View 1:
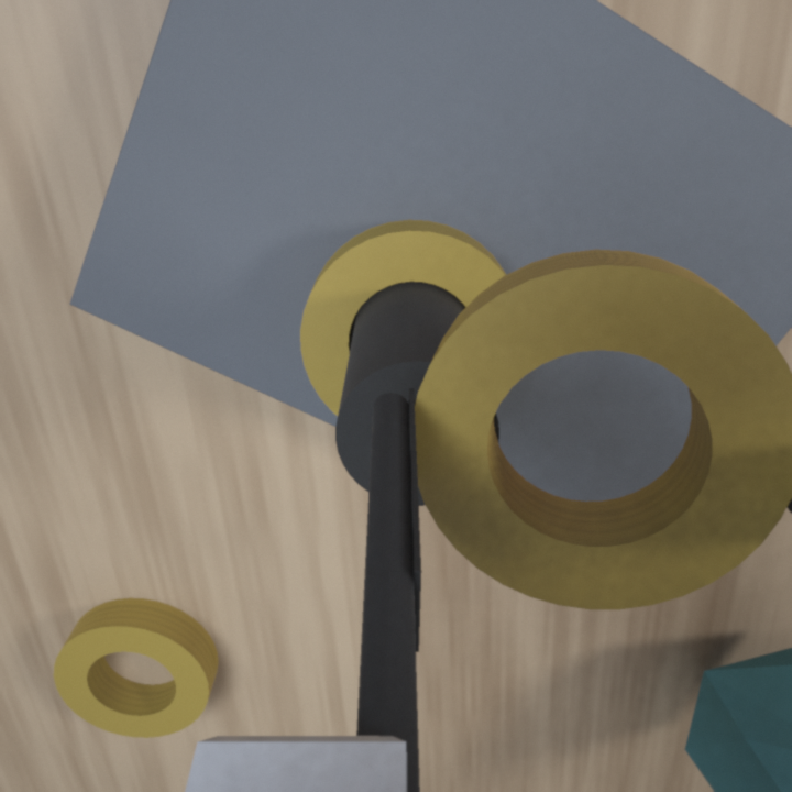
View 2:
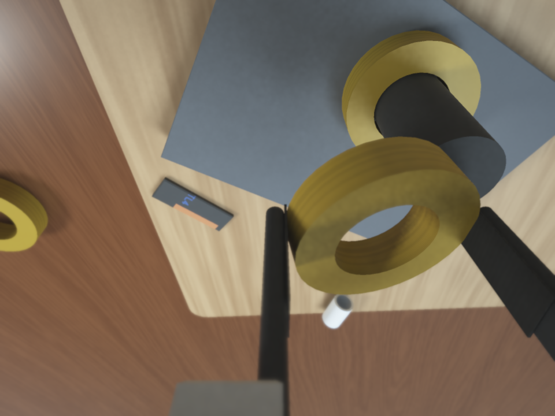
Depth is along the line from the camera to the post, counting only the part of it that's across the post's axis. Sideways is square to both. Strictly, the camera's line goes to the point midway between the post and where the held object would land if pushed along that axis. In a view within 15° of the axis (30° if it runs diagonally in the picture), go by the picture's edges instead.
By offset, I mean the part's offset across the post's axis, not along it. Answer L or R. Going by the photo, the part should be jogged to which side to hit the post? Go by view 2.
R
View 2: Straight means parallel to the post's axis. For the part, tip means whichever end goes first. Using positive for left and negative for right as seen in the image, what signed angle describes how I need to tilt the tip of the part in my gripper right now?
-7°
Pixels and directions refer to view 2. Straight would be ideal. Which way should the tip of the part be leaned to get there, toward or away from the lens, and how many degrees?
Away from the lens, 9°
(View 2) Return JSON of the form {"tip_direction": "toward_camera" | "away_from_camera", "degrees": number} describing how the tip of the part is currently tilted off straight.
{"tip_direction": "toward_camera", "degrees": 9}
